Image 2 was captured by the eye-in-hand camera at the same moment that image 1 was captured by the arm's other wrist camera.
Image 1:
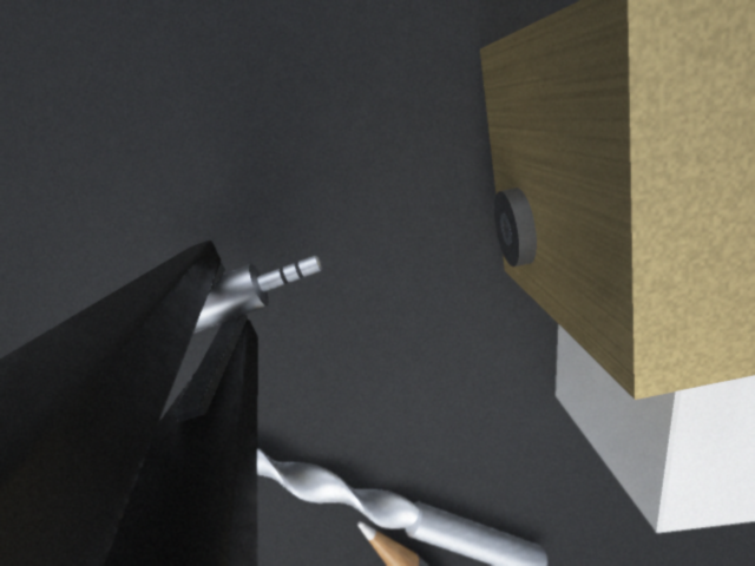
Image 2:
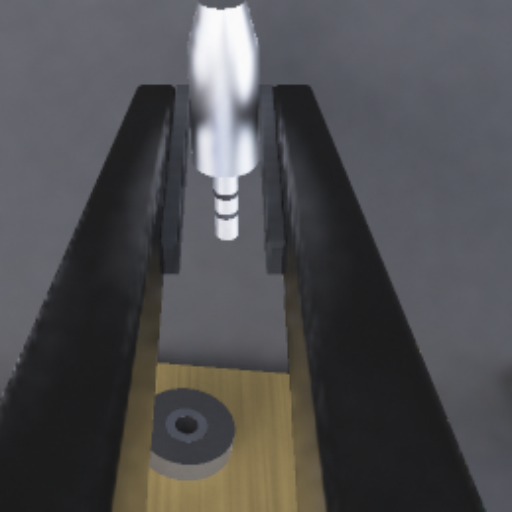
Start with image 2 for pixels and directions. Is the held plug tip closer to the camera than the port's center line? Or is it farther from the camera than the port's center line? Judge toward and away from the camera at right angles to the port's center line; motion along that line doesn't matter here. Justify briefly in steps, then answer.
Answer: Image 2: tip at (226, 235), port at (186, 424)
Image 1: tip at (320, 262), port at (505, 229)
Let g be the gap along the axis, d the offset away from image 2's camera, and s the offset to the right in image 2
s ≈ 1.7 mm
In image 2 it looks 27.3 mm out along the axis: 0.69 g + 0.72 d - 0.01 s = 27.3
In image 1 it looks 38.8 mm out along the axis: 0.96 g + 0.24 d - 0.1 s = 38.8
Solving: g = 40.9 mm, d = -1.3 mm
=> Closer
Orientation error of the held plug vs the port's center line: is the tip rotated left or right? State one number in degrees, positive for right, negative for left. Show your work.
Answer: Tip at (226, 235)
30 mm back along its center line: (223, 61)
If it were straight, that would be at (254, 58)
The difference has a component of 30.7 px left
At about 7.24 px/mm, that's 30.7 / 7.24 = 4.2 mm
Its tail end leans asin(4.2 / 30) = 8° that way, so its tip points right
=> 8
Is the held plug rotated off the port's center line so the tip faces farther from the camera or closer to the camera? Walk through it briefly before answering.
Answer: If it were straight, the held plug would be seen about 54° from end-on
It's seen about 52° from end-on
Its tail end leans 54 - 52 = 2° closer to the camera, so its tip points farther from the camera
=> Farther
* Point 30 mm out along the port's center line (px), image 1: (370, 257)
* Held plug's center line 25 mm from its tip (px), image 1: (211, 302)
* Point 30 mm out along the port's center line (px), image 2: (207, 284)
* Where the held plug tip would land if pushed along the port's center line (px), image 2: (195, 432)
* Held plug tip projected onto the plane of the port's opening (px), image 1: (507, 223)
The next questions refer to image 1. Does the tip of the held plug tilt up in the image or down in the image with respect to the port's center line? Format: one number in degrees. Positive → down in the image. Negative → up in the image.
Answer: -9
